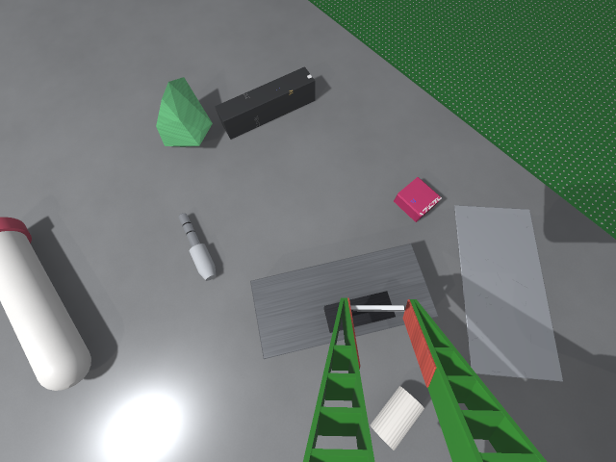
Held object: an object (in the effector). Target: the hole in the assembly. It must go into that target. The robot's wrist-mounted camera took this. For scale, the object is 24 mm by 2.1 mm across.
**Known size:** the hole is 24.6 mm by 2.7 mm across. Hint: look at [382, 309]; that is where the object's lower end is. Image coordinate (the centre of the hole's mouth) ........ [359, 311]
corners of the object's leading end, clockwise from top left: [359, 307], [405, 307], [405, 311], [359, 311]
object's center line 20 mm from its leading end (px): [378, 308]
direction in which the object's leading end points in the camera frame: [0.33, 0.27, 0.91]
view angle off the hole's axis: 10 degrees
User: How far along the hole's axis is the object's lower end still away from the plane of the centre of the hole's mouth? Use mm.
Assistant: Can't tell exactly when looking along the axis: probably 0 to 11 mm. A side view would settle it.
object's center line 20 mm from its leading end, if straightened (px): [390, 305]
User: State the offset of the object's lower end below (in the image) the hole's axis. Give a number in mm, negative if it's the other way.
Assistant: -0.4
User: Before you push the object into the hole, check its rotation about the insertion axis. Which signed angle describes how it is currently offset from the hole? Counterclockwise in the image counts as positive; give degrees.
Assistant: -14°
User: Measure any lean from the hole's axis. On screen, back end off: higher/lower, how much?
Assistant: Lower, 4°
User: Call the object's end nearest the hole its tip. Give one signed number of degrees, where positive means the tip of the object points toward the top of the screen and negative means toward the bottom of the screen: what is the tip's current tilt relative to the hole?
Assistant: 4
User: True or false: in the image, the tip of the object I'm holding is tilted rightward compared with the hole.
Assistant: True
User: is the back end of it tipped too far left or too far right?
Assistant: left
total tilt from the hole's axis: 17 degrees
